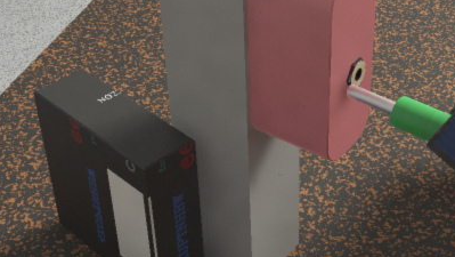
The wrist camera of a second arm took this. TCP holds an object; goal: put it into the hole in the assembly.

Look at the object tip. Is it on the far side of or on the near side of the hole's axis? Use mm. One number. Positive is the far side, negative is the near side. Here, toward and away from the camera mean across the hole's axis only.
-6.0
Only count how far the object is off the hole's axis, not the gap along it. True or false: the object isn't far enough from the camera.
True
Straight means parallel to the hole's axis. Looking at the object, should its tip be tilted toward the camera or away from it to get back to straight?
toward
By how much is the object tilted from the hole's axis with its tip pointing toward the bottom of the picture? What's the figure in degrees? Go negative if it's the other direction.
-2
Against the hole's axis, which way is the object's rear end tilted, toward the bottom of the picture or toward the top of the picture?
Down
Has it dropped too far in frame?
Yes
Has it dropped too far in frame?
Yes
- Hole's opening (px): x=358, y=74
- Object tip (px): x=348, y=90
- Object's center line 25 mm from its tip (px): x=420, y=120
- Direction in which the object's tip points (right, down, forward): [-0.79, -0.32, 0.52]
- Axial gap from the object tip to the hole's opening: 1.5 mm
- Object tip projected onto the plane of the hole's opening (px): x=344, y=88
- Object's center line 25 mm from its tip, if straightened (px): x=424, y=118
